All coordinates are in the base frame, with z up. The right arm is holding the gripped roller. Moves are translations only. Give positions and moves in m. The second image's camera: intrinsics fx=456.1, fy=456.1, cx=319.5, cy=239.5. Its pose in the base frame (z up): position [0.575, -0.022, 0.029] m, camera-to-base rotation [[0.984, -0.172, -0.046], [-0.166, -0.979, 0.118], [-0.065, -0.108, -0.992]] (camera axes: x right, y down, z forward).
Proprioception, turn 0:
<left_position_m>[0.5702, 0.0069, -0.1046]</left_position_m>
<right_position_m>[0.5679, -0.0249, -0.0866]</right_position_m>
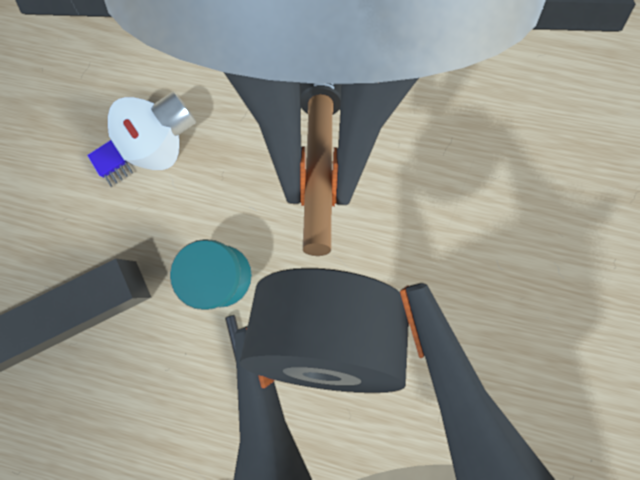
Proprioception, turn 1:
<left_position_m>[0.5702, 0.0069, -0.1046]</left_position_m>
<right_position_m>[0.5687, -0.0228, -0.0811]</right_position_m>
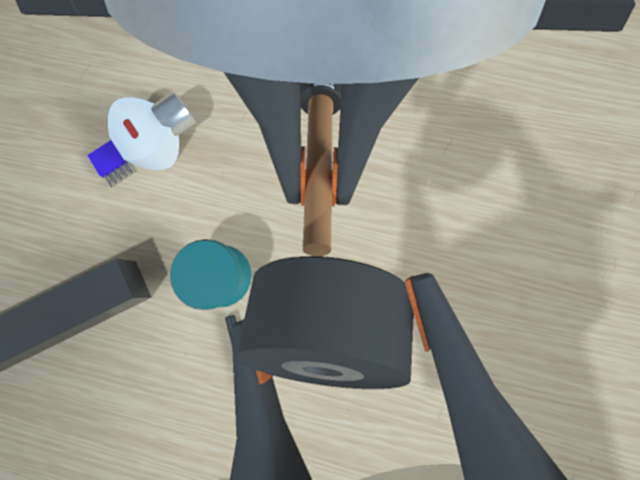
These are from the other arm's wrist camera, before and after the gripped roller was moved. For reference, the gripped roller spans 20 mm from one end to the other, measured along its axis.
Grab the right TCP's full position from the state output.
[0.5687, -0.0228, -0.0811]
